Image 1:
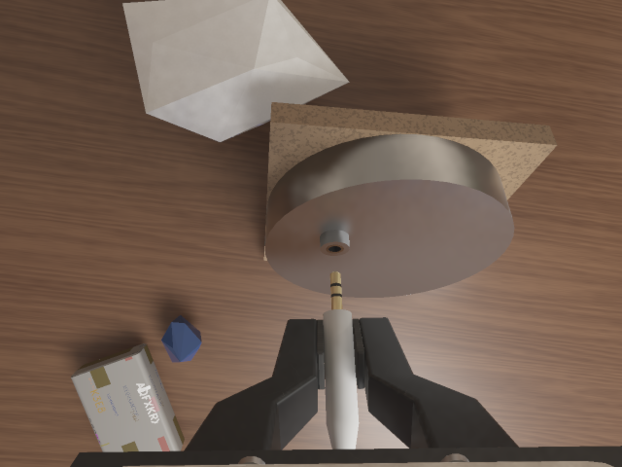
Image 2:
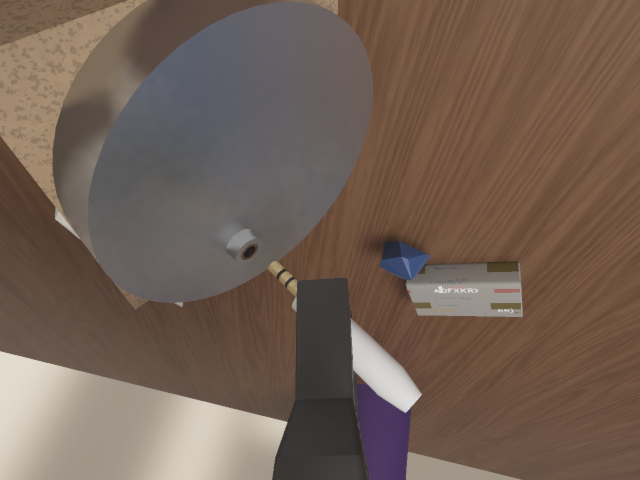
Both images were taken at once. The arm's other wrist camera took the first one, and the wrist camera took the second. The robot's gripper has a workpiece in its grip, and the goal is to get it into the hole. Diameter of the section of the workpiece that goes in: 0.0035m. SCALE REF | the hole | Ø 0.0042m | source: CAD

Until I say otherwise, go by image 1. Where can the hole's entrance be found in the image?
(334, 249)
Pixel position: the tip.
(335, 273)
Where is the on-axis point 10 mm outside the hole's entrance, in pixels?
(336, 276)
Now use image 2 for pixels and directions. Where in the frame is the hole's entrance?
(249, 251)
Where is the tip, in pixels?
(271, 264)
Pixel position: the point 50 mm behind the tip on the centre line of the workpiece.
(406, 396)
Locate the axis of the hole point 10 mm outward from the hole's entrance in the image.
(271, 273)
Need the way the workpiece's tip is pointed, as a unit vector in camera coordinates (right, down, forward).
[-0.68, -0.60, 0.43]
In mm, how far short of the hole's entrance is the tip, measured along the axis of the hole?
7.9 mm
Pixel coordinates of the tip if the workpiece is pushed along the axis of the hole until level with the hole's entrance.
(255, 247)
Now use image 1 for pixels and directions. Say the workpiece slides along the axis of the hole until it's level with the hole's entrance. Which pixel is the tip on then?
(334, 251)
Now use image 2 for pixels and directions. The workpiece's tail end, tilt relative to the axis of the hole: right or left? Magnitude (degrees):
right, 1°
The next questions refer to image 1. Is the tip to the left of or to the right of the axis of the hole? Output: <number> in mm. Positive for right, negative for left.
-0.2
